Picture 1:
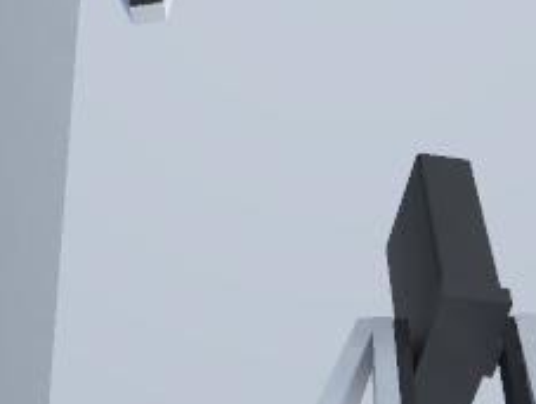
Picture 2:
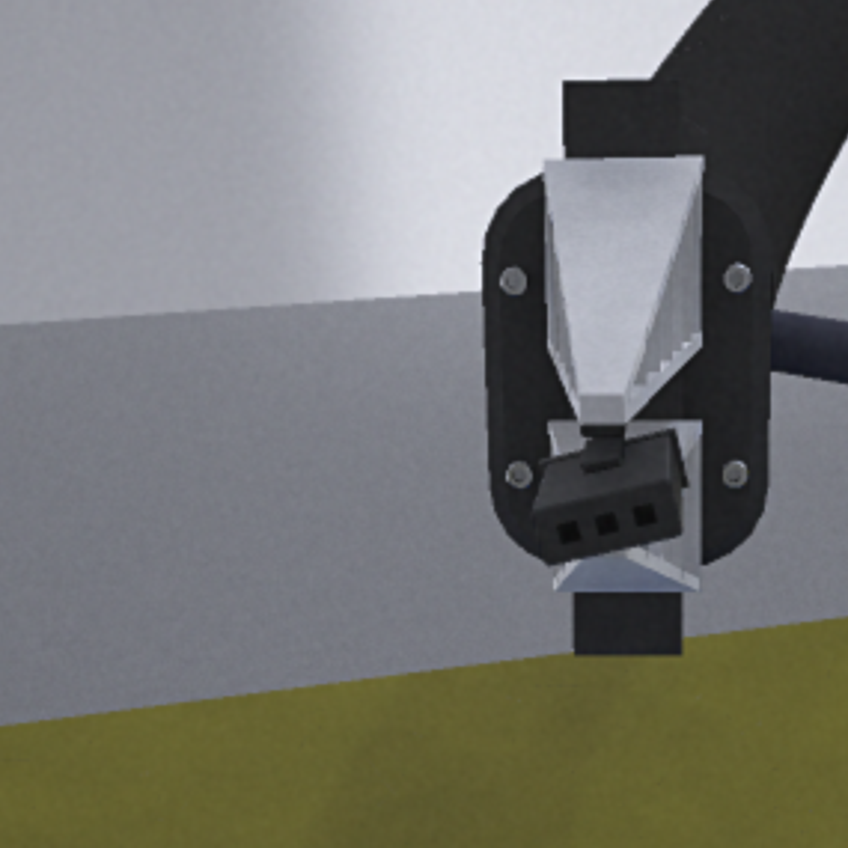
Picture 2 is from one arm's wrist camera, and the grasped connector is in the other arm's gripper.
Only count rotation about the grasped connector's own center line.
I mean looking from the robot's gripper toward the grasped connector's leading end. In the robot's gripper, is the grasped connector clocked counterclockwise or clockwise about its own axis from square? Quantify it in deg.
Clockwise, 13 degrees
